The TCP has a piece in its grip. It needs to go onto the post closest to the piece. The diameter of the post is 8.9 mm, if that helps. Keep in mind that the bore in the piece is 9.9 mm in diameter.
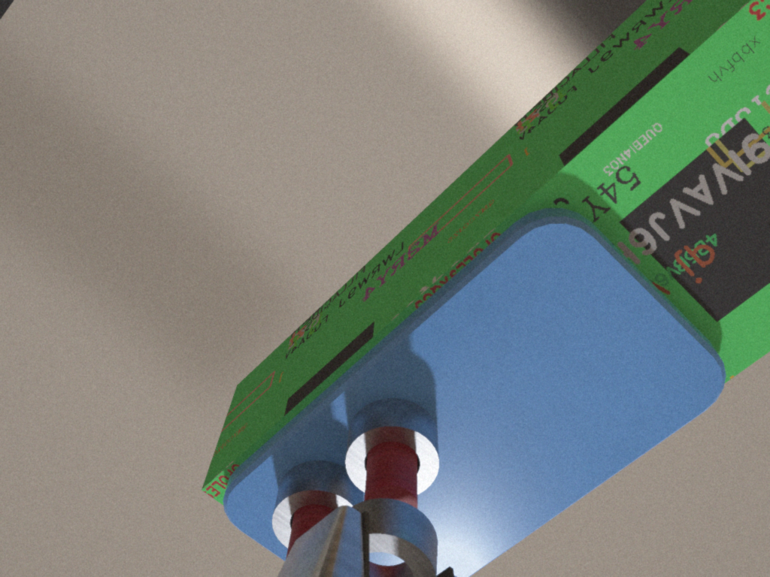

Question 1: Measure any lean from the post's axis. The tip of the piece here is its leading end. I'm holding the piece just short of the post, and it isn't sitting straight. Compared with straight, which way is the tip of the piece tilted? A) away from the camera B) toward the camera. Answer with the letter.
A
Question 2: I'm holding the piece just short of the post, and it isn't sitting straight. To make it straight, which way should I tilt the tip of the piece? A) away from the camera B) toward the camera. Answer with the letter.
B
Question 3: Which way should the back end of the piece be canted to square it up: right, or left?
It should be canted right.
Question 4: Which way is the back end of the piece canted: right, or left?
It's canted left.
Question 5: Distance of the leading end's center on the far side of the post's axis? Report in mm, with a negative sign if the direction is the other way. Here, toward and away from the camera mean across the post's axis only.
0.8
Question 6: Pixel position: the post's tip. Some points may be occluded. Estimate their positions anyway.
[390, 506]
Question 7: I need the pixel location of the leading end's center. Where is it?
[385, 540]
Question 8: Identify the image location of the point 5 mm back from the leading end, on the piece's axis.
[382, 562]
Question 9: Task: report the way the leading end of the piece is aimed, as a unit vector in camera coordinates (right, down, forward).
[0.08, -0.37, 0.92]
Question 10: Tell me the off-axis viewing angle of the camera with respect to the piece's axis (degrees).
40 deg
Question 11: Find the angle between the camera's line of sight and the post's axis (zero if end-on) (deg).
42 deg
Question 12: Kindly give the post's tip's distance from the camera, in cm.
13.9 cm
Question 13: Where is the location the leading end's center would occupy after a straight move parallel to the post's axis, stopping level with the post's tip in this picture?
[386, 509]
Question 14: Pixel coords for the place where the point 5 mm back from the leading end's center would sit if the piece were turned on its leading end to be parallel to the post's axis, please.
[384, 564]
